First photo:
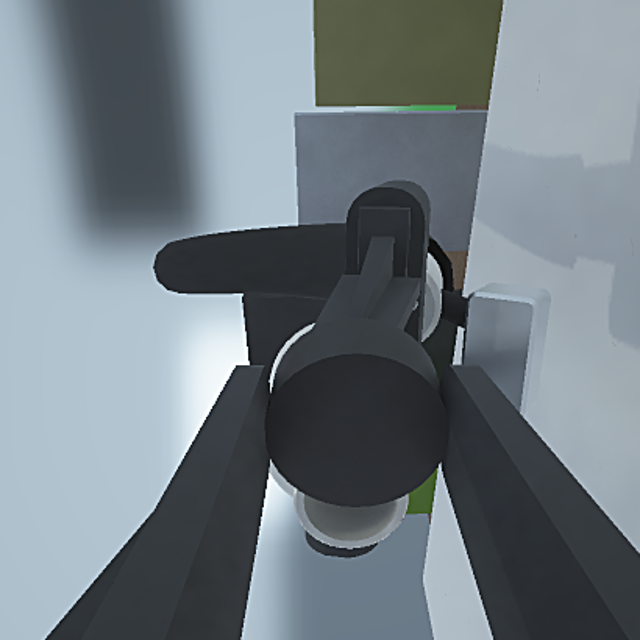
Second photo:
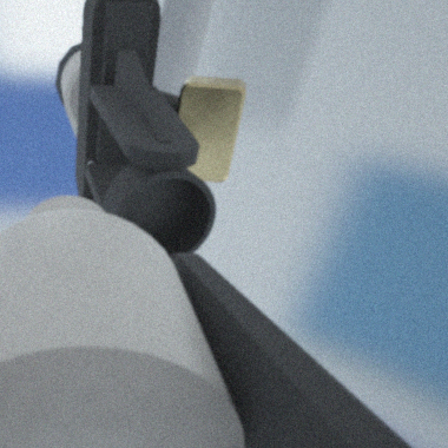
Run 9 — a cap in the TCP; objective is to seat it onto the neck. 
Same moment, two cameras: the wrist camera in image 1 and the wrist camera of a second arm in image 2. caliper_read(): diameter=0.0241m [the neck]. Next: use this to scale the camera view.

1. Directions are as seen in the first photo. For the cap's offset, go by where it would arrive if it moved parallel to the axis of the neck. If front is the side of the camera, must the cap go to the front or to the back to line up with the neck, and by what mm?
To the back, 28 mm.

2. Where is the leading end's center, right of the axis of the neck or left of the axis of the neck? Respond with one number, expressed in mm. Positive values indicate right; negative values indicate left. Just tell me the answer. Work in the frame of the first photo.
3

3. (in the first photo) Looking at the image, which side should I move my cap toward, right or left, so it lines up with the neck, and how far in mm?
Left, 3 mm

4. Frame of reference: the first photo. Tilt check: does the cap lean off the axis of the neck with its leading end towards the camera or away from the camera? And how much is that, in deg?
Towards, 9°

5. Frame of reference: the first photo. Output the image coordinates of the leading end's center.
(355, 393)

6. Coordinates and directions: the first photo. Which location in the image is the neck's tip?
(351, 501)

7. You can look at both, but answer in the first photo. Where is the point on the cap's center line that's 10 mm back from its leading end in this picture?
(355, 424)

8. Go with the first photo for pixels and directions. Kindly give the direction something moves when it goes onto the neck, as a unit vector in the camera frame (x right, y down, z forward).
[-0.02, -0.34, 0.94]

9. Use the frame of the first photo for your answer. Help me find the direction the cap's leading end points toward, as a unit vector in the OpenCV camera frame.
[0.02, -0.49, 0.87]

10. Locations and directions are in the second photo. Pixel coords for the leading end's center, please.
(166, 222)

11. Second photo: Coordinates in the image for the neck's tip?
(66, 237)

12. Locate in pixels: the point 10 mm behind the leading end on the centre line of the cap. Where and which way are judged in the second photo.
(153, 208)

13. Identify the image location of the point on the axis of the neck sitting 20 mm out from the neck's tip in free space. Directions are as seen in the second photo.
(64, 205)

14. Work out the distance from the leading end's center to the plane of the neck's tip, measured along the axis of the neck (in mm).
9 mm

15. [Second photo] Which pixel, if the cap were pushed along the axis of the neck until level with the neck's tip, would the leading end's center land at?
(174, 238)

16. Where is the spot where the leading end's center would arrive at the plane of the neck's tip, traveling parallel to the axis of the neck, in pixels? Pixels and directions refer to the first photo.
(352, 374)
